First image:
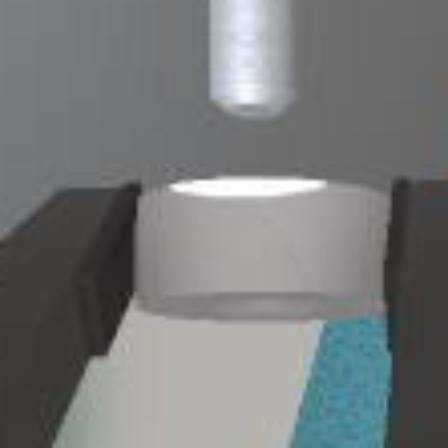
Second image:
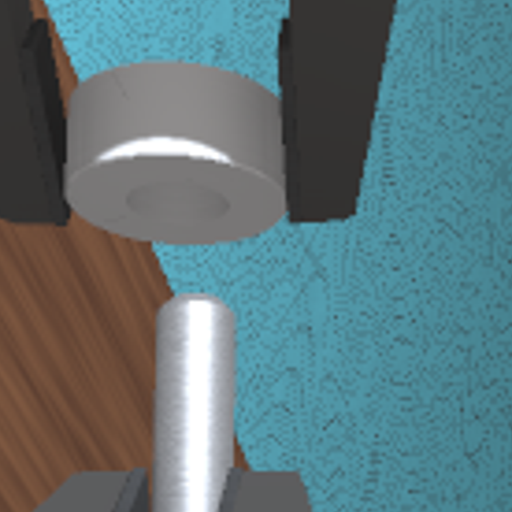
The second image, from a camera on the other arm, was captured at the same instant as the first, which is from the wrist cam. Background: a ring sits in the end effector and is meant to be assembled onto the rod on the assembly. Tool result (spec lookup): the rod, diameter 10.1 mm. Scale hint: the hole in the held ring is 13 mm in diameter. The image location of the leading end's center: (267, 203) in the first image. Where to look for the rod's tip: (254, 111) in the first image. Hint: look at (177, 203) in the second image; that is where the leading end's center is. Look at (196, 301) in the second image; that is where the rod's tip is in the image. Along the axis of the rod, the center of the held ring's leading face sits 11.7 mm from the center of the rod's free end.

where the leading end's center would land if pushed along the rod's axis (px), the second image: (175, 290)
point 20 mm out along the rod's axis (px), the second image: (199, 156)
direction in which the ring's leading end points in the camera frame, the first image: [-0.02, -0.99, 0.15]
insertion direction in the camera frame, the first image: [-0.02, -0.99, 0.15]
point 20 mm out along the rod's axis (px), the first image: (254, 282)
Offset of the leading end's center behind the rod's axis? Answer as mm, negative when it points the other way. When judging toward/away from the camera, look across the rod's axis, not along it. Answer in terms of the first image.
-4.2
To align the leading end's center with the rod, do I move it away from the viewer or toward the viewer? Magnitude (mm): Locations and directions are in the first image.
4.2 mm away
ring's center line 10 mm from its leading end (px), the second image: (179, 130)
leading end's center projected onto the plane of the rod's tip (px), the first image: (267, 102)
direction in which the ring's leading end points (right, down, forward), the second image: [0.01, 0.98, -0.19]
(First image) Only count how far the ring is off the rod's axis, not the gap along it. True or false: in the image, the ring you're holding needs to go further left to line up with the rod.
True
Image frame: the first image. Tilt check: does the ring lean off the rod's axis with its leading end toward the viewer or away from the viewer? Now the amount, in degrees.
0 degrees
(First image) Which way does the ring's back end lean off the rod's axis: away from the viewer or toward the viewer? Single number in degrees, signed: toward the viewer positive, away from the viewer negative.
0
